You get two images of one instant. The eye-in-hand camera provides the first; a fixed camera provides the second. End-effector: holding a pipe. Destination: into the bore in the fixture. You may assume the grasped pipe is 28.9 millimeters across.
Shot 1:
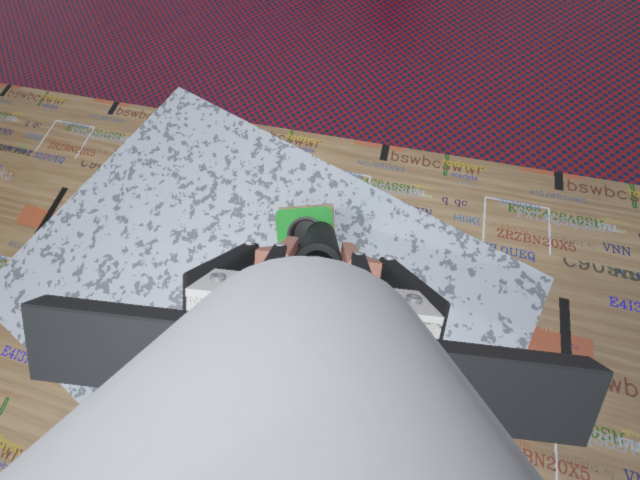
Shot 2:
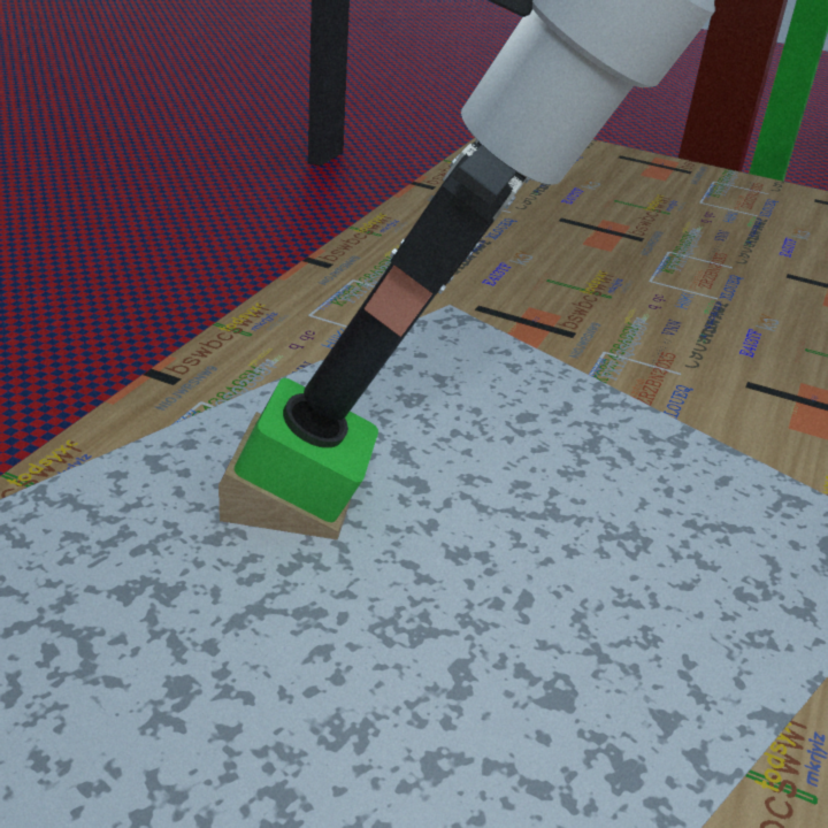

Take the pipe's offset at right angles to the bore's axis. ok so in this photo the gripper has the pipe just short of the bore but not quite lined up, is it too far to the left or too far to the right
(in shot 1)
too far to the right

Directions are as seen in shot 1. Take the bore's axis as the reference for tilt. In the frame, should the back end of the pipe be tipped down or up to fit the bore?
up
